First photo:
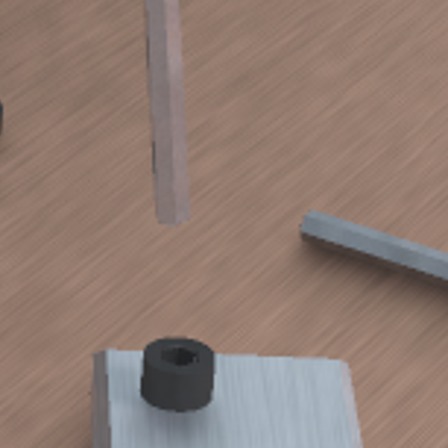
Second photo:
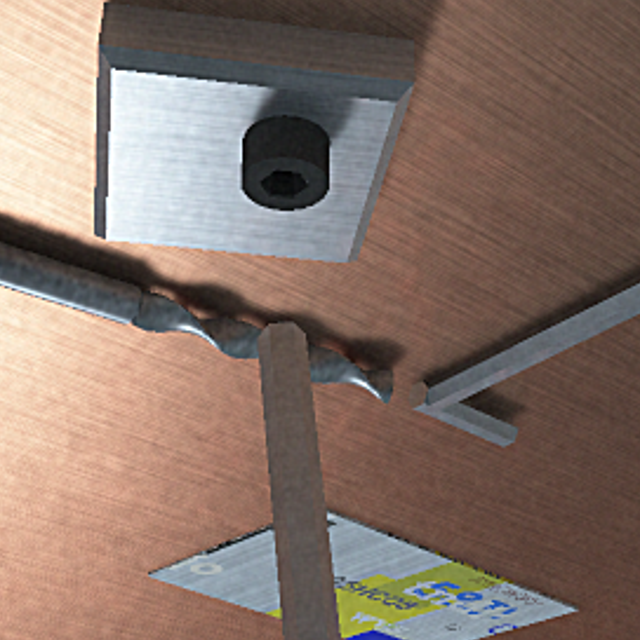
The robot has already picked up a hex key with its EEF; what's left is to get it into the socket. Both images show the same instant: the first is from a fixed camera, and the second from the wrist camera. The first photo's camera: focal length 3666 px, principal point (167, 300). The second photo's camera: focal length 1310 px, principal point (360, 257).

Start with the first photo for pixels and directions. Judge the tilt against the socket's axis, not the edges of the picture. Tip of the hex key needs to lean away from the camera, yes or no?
Yes
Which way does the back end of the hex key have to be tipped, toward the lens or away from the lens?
Toward the lens
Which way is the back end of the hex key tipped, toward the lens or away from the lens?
Away from the lens
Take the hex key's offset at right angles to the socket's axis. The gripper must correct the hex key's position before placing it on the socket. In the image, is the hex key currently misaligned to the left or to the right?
To the left
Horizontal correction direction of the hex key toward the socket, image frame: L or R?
R
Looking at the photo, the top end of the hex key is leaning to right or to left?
left
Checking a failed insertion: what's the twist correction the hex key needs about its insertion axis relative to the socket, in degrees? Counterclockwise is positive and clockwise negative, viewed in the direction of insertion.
-8.9°
